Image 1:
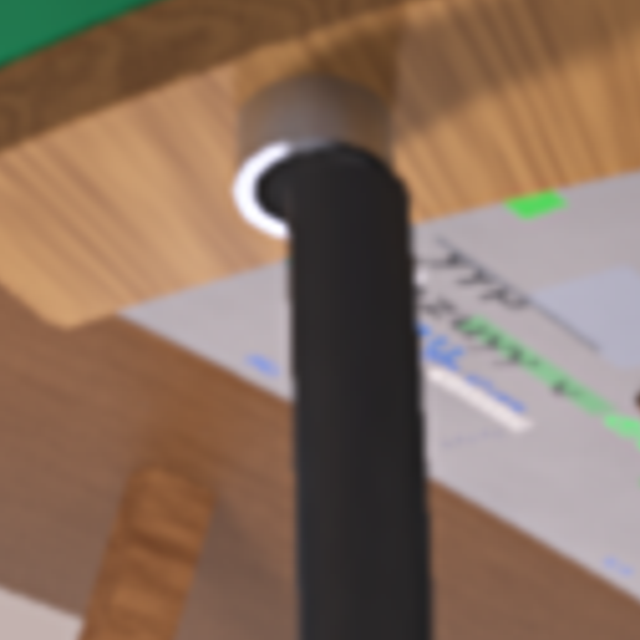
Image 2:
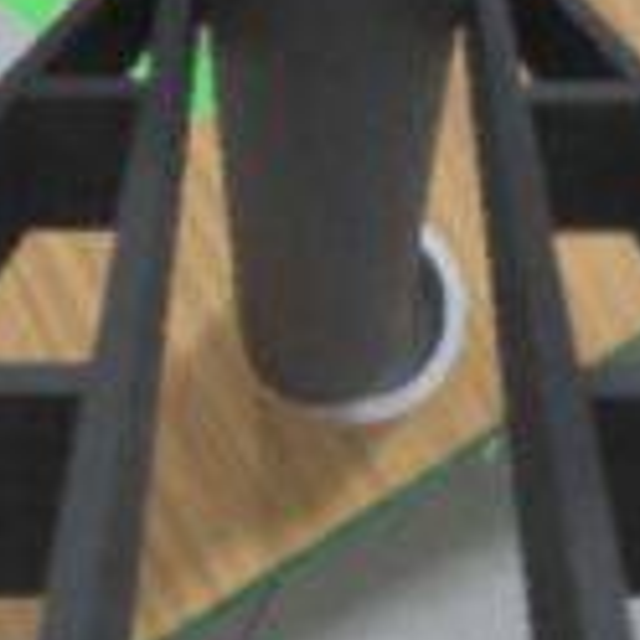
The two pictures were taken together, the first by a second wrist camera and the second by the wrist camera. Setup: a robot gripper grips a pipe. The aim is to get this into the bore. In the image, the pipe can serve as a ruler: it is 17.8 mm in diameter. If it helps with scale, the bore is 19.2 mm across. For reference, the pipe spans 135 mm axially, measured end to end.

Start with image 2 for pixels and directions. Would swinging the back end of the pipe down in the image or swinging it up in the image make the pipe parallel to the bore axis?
down

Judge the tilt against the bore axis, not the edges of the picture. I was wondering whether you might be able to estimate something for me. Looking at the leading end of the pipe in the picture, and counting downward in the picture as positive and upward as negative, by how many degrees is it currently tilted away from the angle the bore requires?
+9.9°

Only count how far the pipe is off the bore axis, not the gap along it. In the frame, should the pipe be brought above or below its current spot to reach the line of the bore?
Above

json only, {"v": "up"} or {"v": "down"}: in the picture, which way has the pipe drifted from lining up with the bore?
{"v": "down"}
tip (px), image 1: (347, 195)
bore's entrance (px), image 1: (317, 191)
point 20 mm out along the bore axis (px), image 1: (324, 303)
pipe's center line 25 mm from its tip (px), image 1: (355, 354)
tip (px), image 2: (322, 320)
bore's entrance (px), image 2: (358, 306)
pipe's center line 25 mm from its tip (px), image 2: (324, 244)
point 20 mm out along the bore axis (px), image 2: (367, 282)
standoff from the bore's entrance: 1.7 mm
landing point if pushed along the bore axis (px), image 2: (321, 322)
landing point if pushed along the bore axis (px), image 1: (346, 186)
